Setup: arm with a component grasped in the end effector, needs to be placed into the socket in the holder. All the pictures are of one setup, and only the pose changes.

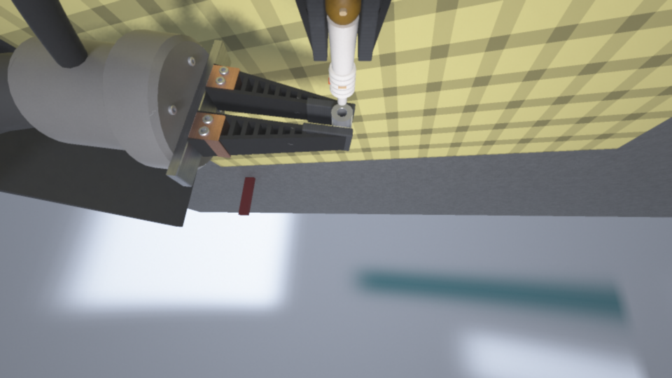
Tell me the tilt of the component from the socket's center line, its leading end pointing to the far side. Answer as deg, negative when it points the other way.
0

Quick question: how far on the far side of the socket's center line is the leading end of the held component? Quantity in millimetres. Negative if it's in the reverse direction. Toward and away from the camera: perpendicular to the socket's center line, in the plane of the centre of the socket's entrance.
0

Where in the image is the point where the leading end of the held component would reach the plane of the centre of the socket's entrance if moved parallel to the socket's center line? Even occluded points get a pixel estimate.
(342, 112)

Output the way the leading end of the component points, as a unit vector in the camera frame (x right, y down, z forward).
[0.02, 0.33, 0.94]

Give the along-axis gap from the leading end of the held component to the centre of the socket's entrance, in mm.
9 mm

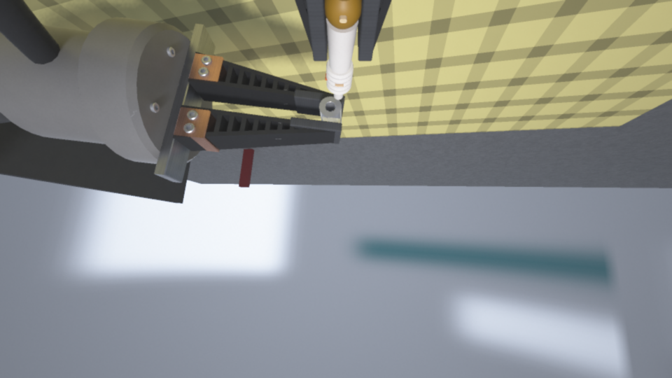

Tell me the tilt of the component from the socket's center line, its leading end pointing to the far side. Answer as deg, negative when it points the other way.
0

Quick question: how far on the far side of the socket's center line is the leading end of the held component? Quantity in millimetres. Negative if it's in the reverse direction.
+4

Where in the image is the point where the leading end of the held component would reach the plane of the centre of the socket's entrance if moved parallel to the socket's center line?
(338, 100)

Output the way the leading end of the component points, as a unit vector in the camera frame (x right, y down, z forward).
[-0.02, 0.23, 0.97]

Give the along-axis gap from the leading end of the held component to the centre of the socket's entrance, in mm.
4 mm

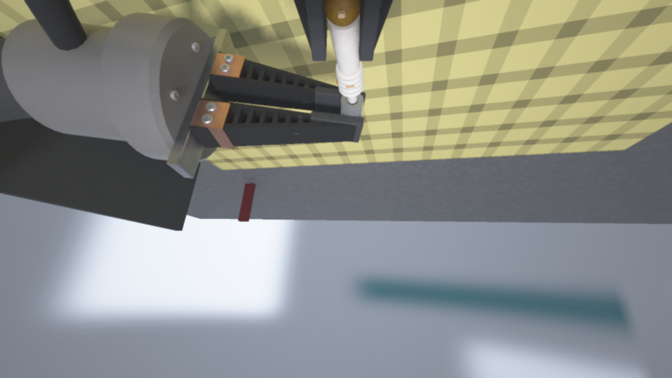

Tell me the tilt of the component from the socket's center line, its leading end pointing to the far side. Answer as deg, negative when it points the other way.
+4

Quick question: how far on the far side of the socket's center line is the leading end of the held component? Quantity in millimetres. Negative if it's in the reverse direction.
-1

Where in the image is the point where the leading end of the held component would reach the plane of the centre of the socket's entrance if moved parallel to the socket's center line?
(352, 101)

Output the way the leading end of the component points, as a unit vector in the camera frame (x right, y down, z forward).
[0.13, 0.30, 0.94]

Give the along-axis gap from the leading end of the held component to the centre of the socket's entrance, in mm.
2 mm

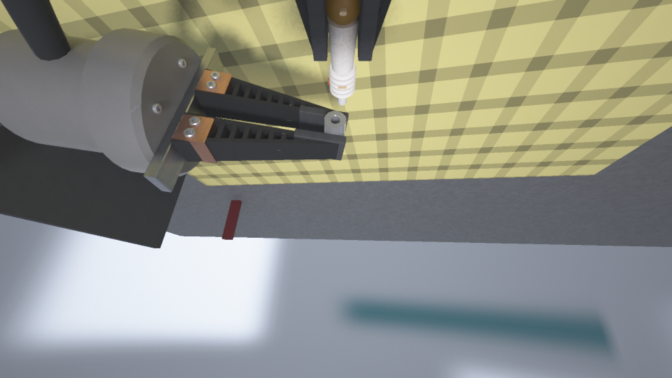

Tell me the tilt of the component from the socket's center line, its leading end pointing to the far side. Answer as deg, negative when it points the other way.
+6

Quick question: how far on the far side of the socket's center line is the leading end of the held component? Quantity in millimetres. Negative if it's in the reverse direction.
+5

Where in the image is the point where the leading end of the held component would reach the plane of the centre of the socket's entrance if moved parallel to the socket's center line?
(341, 113)

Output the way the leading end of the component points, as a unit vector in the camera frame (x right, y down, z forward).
[0.02, 0.33, 0.94]

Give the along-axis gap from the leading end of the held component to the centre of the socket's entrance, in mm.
9 mm

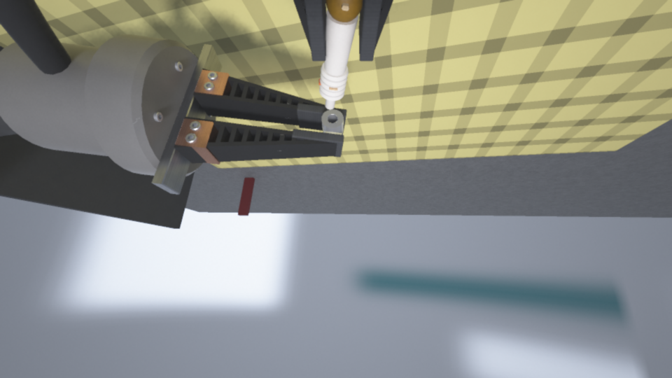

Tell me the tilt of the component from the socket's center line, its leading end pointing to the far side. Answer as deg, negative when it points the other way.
-5

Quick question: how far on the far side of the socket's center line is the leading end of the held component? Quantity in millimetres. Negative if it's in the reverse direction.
+2

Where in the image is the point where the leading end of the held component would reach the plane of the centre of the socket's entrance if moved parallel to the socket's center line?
(330, 115)

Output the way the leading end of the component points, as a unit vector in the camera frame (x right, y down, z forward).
[-0.12, 0.41, 0.90]

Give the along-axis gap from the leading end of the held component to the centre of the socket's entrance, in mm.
9 mm
